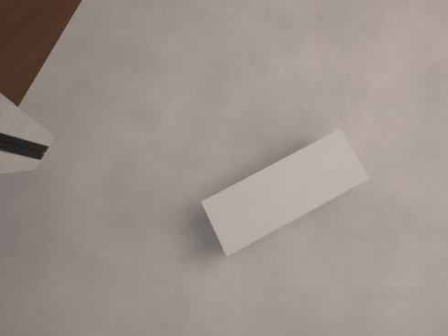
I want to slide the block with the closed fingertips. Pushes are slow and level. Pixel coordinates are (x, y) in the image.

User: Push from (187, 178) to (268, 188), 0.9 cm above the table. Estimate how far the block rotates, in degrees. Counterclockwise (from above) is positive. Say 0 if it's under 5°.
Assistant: 21
